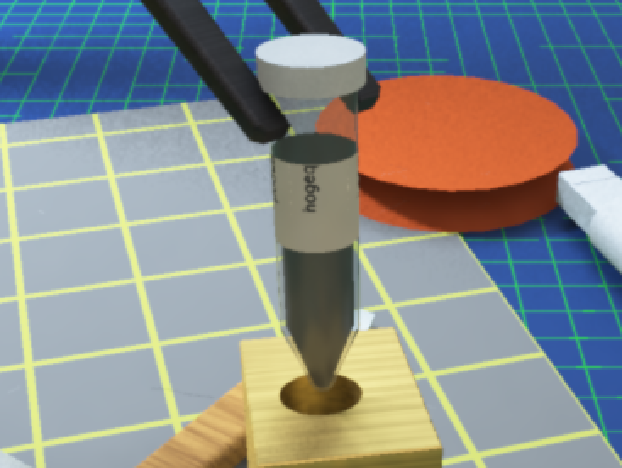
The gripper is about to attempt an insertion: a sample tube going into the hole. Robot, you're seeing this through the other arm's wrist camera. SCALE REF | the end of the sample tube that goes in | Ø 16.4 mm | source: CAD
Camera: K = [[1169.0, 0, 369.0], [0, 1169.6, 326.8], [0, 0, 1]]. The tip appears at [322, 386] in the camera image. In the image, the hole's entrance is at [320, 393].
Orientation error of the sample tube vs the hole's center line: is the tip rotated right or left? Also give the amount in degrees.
0°
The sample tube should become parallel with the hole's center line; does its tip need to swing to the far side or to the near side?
near side
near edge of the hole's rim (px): [321, 415]
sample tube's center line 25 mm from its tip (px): [318, 280]
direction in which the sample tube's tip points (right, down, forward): [0.01, 0.86, 0.50]
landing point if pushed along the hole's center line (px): [322, 394]
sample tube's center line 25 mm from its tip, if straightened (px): [318, 277]
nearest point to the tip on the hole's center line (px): [320, 385]
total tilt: 3°
